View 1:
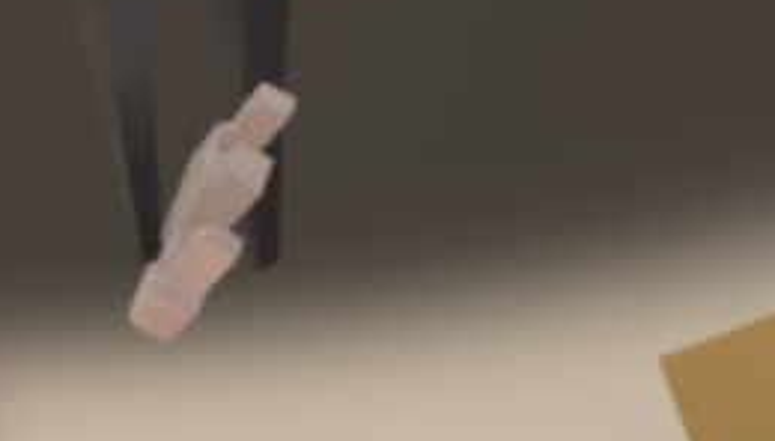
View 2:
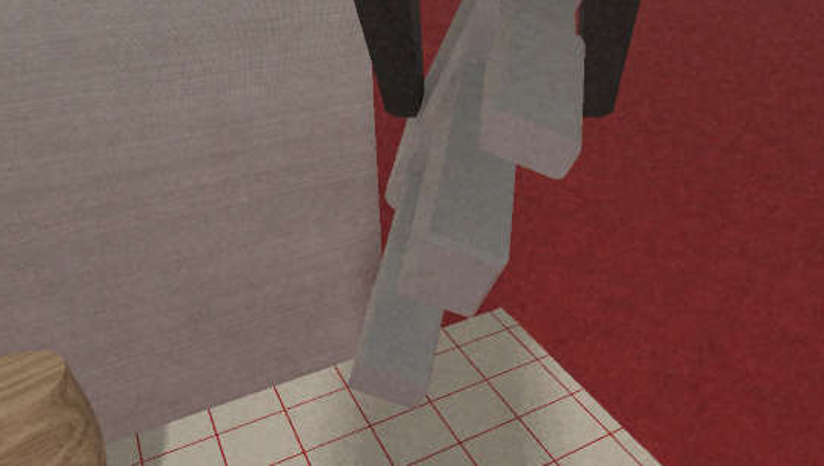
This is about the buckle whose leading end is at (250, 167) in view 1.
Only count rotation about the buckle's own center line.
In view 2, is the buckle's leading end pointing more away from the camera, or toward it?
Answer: Toward
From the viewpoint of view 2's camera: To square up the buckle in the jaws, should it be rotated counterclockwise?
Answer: Yes
